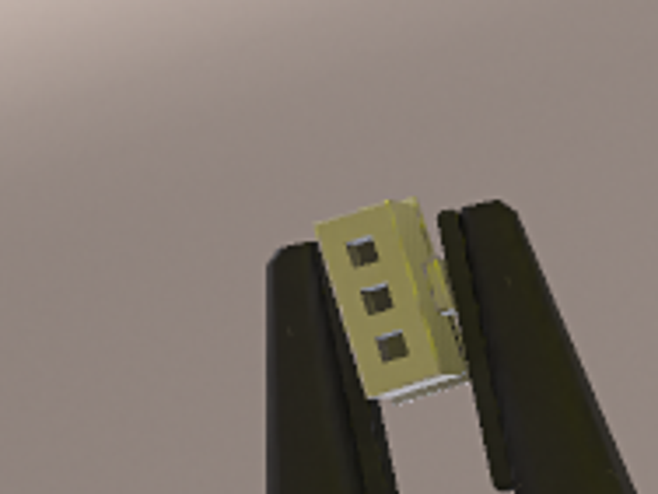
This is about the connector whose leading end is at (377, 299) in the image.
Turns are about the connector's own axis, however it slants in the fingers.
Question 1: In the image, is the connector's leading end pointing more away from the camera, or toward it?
Toward
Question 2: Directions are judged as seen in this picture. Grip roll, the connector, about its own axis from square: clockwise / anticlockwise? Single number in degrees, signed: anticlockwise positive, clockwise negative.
+5
